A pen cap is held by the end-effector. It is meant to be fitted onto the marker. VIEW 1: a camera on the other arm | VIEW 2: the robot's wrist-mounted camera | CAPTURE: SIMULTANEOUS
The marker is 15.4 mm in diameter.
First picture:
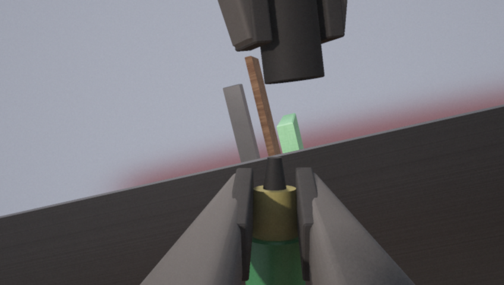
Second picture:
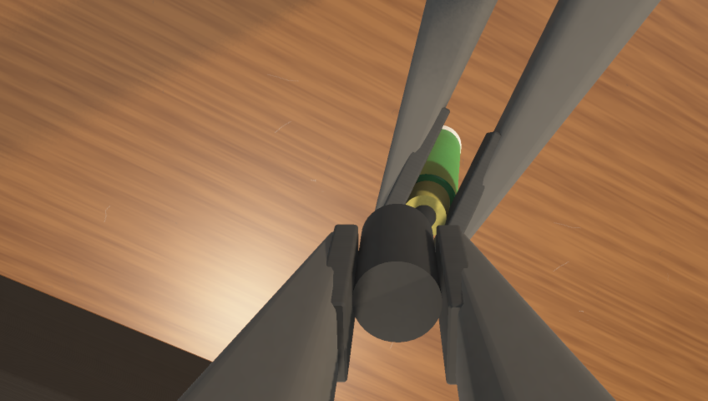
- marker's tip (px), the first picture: (274, 157)
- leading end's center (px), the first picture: (294, 80)
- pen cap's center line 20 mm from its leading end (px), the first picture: (287, 16)
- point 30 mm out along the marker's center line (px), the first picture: (273, 63)
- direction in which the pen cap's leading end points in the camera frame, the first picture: [0.12, 0.99, 0.08]
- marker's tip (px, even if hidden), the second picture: (421, 226)
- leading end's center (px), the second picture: (397, 237)
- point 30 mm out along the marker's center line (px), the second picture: (413, 263)
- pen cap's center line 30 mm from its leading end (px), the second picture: (396, 287)
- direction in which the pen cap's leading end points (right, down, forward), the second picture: [0.06, -0.32, 0.94]
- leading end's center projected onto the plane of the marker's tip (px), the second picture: (405, 210)
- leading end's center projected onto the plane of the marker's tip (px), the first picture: (294, 158)
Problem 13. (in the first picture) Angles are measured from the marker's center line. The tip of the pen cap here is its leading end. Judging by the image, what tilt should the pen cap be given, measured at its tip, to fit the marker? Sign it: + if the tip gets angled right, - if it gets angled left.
-6°
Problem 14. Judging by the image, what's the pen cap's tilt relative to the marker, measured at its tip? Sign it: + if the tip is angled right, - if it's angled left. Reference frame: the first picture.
6°
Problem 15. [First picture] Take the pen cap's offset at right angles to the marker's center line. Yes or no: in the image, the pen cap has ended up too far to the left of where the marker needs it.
No
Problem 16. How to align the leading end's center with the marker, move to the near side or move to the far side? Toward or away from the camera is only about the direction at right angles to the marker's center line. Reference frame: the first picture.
far side
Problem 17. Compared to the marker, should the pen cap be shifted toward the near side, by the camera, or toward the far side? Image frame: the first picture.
Toward the far side, 2.3 mm.
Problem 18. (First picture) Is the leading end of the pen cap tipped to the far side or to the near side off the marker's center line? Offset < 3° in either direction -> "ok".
ok
